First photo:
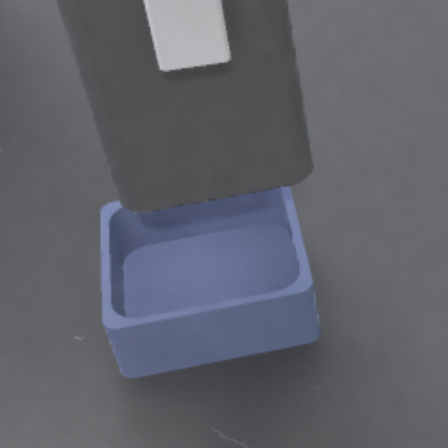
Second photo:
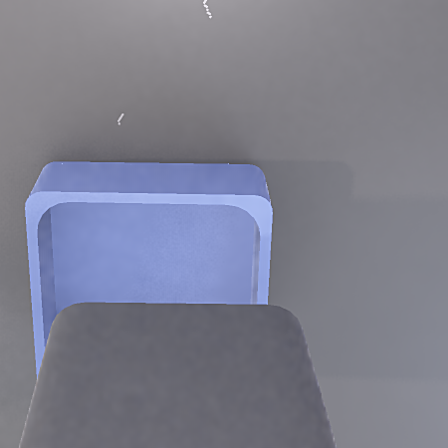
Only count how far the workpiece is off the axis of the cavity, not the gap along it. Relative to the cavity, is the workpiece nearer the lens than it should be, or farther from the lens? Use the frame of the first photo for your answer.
Farther
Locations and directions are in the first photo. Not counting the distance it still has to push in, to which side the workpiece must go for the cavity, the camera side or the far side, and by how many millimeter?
To the camera side, 7.1 mm.
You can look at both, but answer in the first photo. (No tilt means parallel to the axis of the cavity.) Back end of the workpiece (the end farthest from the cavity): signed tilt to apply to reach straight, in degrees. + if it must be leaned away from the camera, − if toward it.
-2°
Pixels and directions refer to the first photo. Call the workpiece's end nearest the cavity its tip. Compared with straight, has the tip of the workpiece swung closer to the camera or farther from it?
closer
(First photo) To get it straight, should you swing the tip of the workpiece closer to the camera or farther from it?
farther
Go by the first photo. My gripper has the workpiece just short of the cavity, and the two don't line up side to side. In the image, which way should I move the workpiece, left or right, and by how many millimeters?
Left, 9.7 mm
